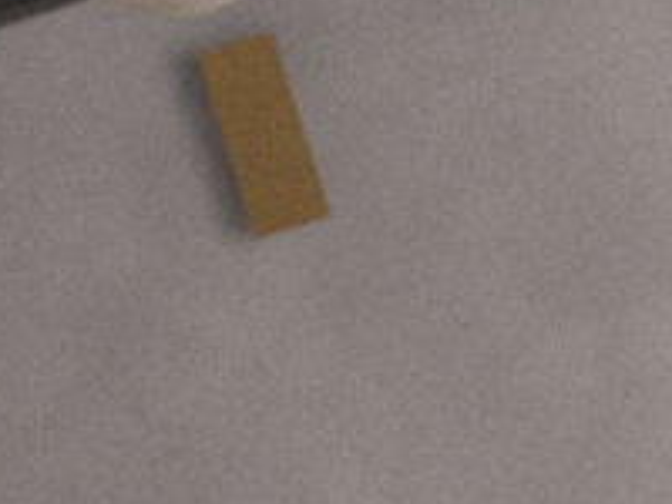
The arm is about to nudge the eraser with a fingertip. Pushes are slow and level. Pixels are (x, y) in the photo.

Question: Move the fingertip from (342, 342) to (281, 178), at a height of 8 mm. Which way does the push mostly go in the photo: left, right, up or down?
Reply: up

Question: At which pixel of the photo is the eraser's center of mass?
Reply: (265, 135)

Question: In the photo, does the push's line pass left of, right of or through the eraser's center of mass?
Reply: Through it

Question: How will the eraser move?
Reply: It slides along with almost no turn.
